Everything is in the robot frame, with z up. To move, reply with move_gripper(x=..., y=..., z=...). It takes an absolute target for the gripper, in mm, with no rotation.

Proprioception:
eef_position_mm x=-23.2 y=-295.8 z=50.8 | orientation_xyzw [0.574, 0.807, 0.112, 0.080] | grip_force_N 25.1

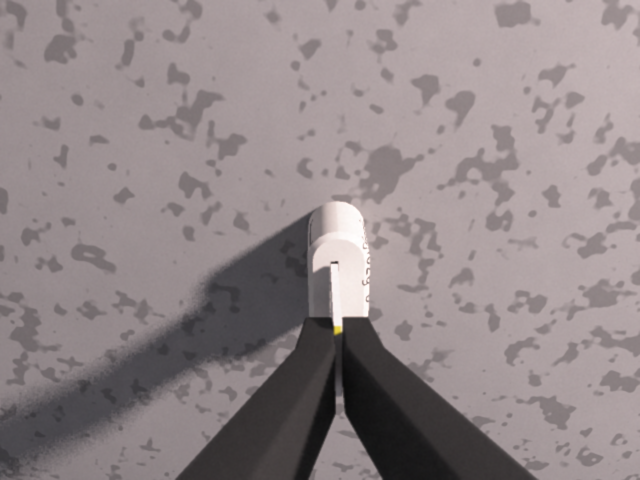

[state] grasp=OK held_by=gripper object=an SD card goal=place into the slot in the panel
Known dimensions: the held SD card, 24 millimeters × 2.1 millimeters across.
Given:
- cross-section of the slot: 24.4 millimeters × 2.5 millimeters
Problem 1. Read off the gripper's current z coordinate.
50.8 mm
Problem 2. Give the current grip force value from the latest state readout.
25.1 N
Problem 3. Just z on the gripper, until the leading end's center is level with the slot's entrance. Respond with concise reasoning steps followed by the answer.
Now at x=-23.2 y=-295.8 z=50.8
Move by x=0.0 y=0.0 z=-1.2
x: -23.2 + 0.0 = -23.2
y: -295.8 + 0.0 = -295.8
z: 50.8 - 1.2 = 49.6
So: move_gripper(x=-23.2, y=-295.8, z=49.6)
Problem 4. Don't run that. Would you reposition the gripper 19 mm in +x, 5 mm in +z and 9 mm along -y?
move_gripper(x=-4.2, y=-304.8, z=55.8)
